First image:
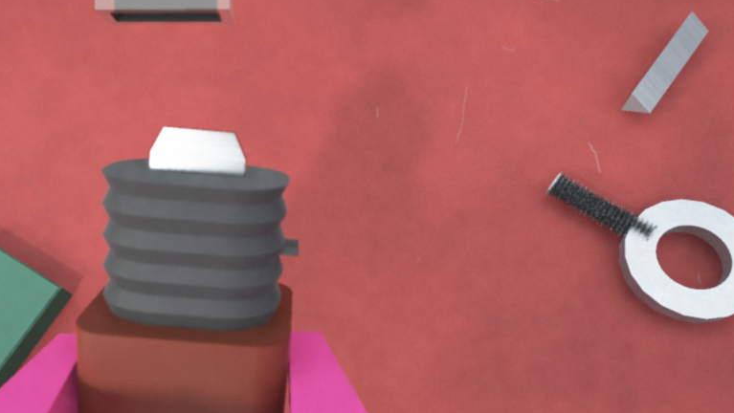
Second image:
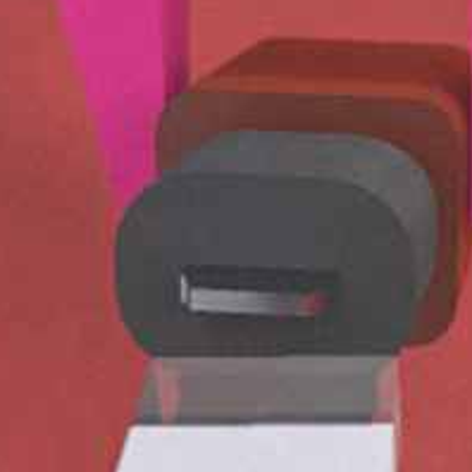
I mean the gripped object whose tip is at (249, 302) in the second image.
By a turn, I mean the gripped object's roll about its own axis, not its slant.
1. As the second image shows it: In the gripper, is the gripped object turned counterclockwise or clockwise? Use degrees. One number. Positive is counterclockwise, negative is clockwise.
-2
